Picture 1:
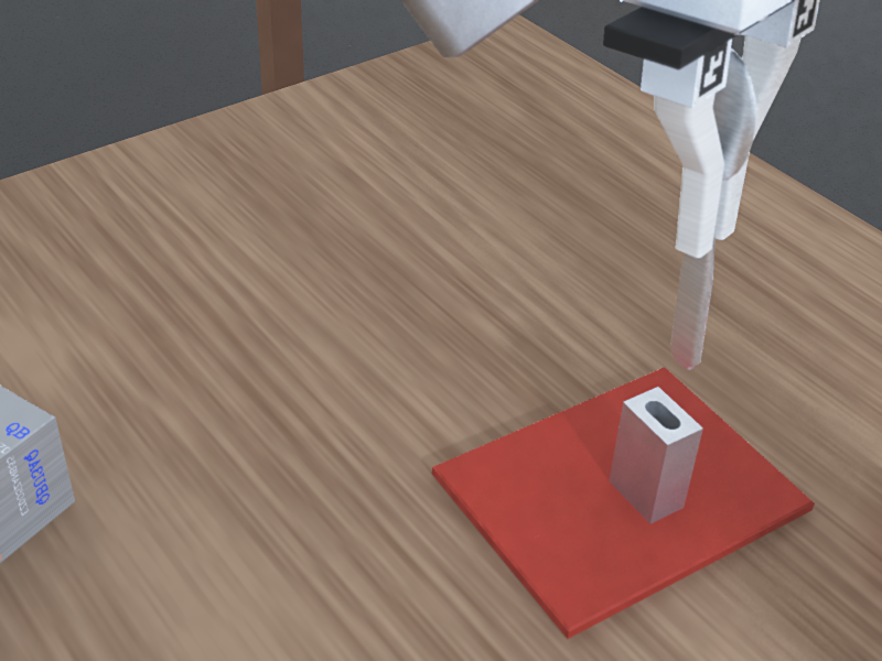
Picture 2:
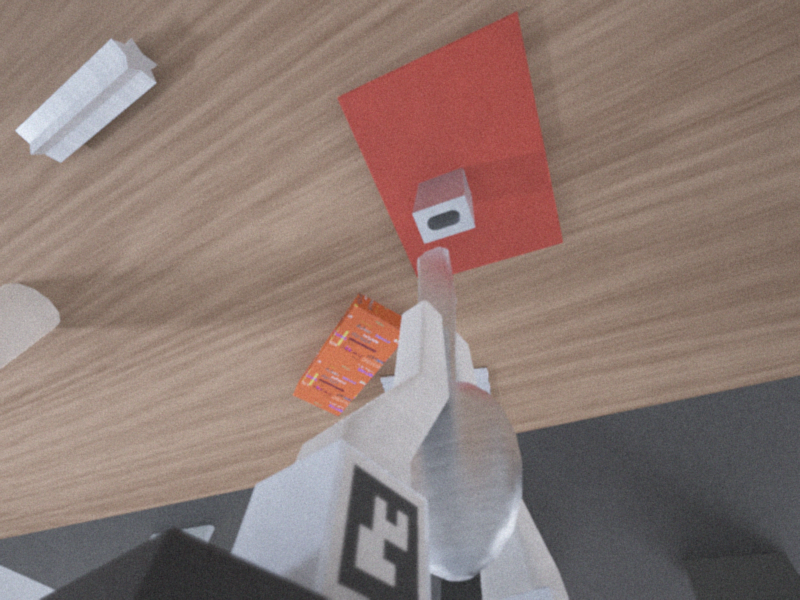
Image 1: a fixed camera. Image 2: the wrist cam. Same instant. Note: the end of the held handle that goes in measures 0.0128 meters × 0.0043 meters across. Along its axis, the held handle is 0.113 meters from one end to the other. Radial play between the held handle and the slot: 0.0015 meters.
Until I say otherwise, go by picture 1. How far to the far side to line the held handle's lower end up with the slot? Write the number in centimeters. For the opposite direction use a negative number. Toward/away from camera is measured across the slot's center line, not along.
0.26

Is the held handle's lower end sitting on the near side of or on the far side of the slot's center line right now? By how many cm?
near side, 0.26 cm

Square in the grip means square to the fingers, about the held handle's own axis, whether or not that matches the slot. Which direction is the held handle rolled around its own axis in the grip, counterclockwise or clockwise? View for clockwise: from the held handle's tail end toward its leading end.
clockwise

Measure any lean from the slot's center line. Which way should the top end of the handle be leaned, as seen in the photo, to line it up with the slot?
Right

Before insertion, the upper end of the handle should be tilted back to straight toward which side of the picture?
Right

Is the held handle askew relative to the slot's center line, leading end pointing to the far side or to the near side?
near side

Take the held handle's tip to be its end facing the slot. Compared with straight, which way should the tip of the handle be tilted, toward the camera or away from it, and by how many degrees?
Away from the camera, 4°

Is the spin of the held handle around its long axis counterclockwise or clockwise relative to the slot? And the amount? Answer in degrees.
counterclockwise, 2 degrees
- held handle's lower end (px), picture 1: (683, 363)
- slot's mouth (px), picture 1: (662, 415)
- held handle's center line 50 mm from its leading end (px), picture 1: (702, 237)
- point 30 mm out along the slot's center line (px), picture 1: (676, 351)
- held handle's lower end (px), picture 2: (432, 252)
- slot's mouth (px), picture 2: (443, 220)
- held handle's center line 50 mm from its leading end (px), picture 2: (439, 329)
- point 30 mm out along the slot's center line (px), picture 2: (442, 251)
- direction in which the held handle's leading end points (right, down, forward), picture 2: [0.03, -0.56, 0.83]
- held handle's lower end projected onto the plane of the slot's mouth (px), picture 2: (435, 223)
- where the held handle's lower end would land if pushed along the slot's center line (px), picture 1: (671, 422)
